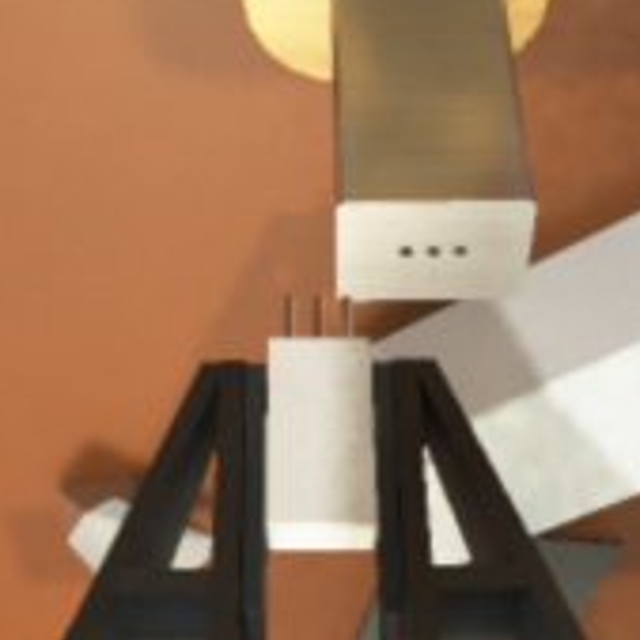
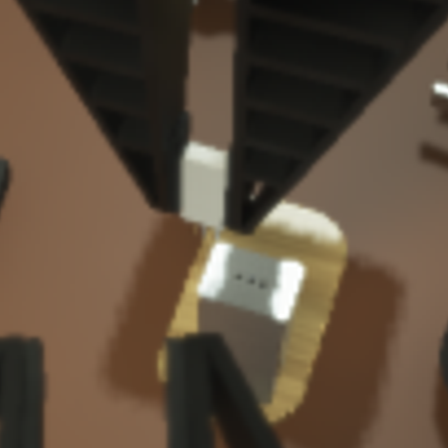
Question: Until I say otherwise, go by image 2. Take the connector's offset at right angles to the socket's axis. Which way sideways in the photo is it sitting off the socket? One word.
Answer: left

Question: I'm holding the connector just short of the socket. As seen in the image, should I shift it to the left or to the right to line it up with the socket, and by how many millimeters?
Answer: To the right, 10.1 mm

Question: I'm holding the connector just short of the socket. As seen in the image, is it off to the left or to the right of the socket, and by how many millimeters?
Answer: To the left, 10.1 mm

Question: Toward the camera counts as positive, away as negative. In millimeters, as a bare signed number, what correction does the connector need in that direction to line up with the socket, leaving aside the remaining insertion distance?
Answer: 4.7
